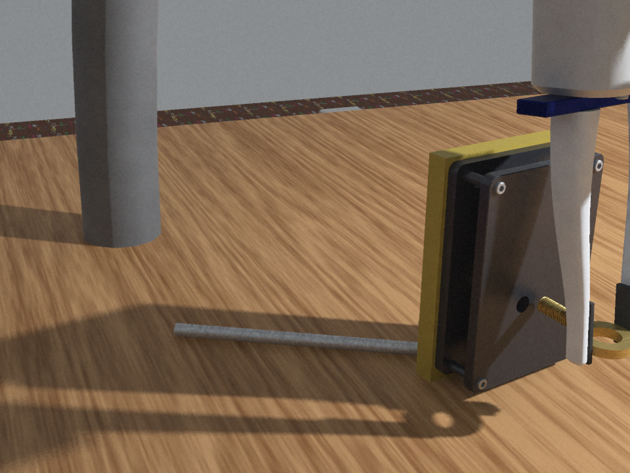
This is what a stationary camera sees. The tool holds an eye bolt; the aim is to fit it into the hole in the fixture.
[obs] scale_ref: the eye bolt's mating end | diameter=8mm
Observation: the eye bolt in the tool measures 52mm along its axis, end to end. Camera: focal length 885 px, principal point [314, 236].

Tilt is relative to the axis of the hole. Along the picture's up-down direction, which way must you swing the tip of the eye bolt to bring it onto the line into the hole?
Downward
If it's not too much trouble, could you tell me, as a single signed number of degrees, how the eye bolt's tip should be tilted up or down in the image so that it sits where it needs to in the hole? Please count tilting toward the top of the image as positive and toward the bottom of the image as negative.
-3°
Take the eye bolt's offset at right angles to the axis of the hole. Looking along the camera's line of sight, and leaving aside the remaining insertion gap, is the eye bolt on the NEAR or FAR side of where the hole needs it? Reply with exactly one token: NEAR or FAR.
FAR
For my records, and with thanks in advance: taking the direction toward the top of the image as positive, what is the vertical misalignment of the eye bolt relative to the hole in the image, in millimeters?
+5 mm
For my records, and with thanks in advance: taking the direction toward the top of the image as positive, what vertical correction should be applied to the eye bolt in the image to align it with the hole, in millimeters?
-5 mm
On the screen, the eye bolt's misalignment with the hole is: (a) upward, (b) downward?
(a) upward
